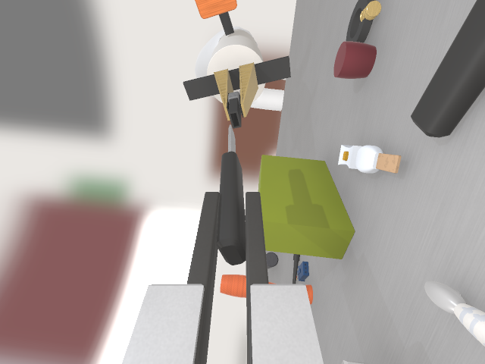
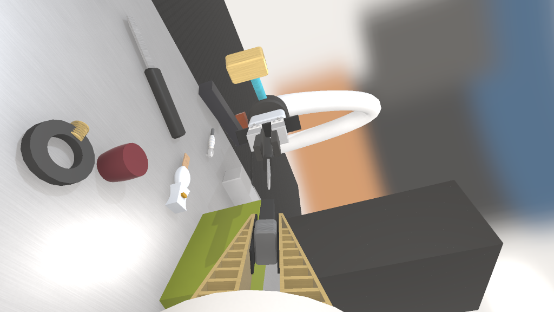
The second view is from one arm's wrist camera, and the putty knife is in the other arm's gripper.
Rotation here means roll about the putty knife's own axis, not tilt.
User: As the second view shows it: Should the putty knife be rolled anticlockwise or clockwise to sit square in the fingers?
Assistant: anticlockwise
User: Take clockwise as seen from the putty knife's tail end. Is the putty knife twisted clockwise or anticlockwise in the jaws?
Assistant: anticlockwise
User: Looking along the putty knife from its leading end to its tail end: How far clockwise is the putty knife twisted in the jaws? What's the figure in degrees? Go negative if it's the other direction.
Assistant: 16
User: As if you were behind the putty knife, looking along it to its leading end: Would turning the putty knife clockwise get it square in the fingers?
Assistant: yes
